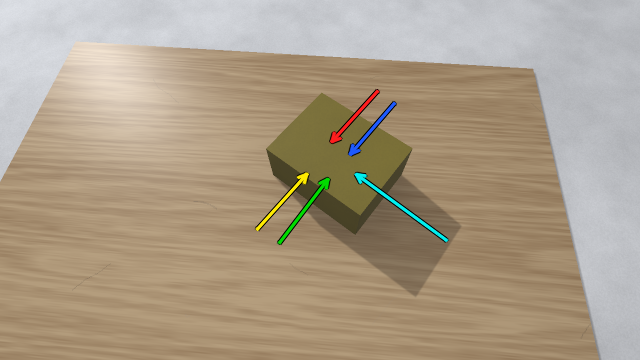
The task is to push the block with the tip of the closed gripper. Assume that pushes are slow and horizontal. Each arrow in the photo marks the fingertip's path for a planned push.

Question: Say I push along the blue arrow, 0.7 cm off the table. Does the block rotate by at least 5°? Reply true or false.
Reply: false
